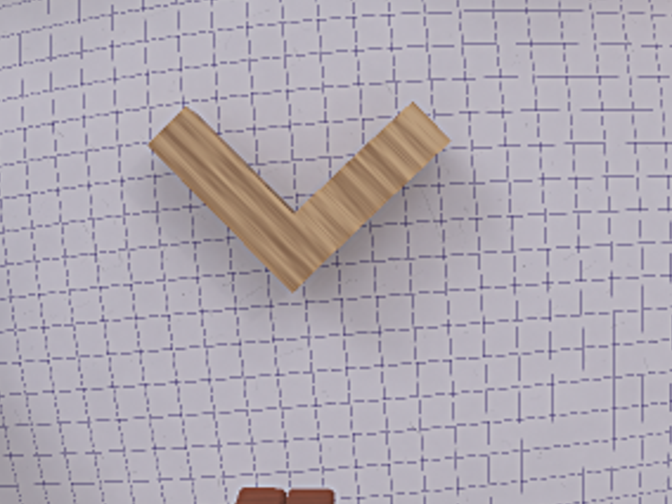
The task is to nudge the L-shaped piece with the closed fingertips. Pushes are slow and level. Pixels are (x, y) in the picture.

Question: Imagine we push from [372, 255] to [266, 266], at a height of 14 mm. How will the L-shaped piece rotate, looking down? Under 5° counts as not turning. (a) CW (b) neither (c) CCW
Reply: a

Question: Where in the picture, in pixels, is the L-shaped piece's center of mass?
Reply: [298, 189]

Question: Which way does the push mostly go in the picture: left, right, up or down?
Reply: left
